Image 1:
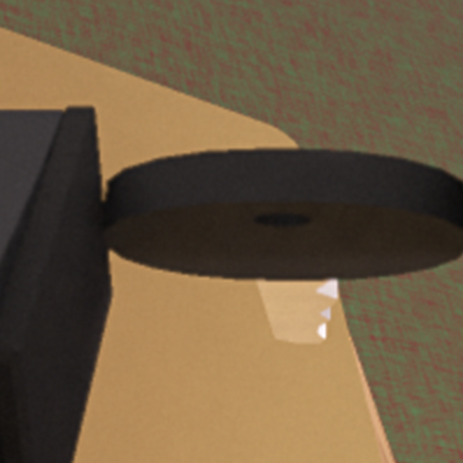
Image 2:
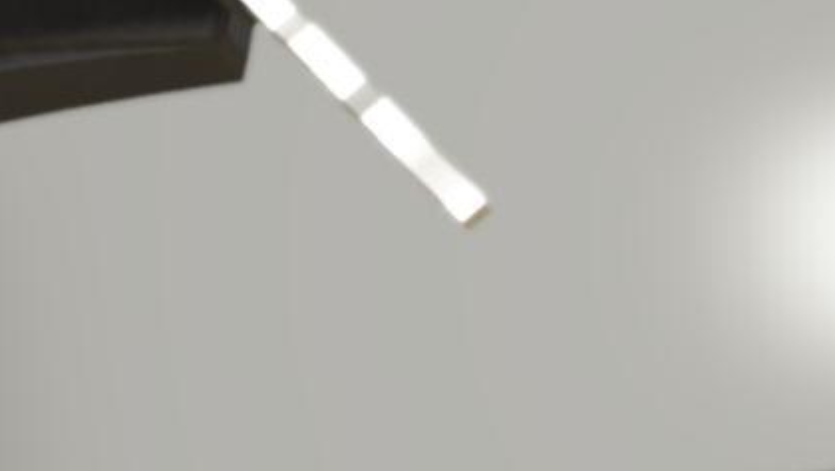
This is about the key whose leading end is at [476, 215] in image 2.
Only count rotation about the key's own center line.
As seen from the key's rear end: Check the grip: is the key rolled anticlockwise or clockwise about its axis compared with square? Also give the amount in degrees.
0 degrees

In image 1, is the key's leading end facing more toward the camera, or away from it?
away
